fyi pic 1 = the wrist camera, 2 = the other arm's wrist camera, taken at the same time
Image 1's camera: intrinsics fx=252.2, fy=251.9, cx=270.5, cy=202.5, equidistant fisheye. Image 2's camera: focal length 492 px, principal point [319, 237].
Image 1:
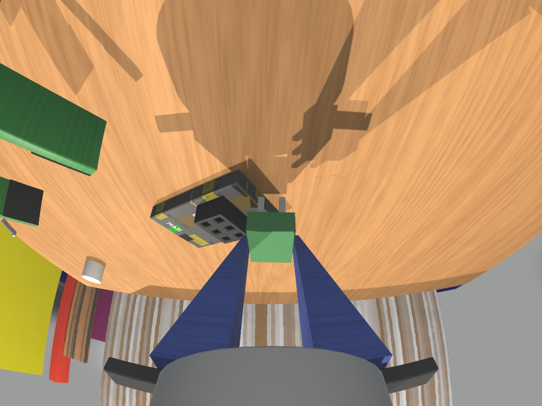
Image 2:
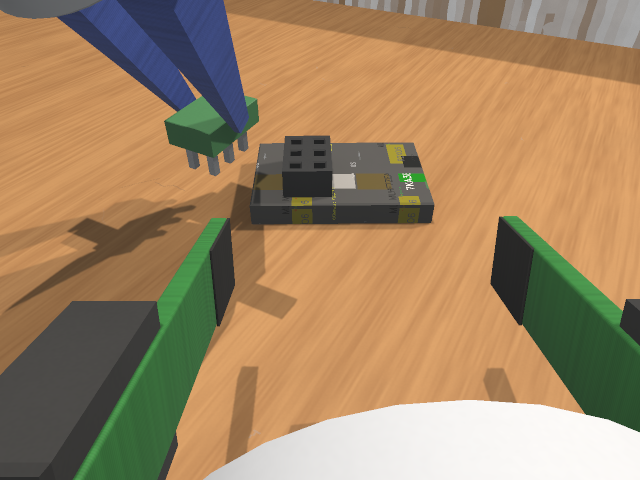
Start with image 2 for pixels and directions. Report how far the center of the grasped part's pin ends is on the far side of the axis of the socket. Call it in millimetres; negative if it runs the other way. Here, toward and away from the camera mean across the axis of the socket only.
-1.7
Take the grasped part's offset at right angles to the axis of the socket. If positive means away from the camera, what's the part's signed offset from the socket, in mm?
-1.7 mm
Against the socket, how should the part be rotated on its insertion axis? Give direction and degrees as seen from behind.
Anticlockwise 28°
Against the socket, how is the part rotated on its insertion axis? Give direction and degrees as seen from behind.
Clockwise 28°
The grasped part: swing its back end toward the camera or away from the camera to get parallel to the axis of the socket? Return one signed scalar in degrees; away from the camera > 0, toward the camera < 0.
3
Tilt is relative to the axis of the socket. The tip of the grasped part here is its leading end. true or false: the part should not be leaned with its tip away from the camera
true
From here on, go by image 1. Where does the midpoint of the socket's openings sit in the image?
[222, 230]
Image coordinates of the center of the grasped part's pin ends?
[271, 211]
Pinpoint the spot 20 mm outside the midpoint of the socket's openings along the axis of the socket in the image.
[220, 255]
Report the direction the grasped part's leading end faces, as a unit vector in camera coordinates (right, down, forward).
[0.02, -0.78, 0.62]
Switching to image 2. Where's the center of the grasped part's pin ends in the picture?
[219, 157]
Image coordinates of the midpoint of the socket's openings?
[307, 152]
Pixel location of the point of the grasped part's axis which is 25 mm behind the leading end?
[212, 111]
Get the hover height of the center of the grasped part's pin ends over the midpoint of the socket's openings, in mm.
1.0 mm
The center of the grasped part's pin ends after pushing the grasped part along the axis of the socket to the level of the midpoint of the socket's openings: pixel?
[219, 159]
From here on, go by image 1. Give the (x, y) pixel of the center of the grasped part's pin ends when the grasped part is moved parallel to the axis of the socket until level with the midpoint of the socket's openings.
[271, 209]
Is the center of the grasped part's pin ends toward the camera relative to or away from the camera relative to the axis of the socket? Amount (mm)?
toward, 30.1 mm
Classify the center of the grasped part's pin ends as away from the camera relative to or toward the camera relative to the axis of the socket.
toward
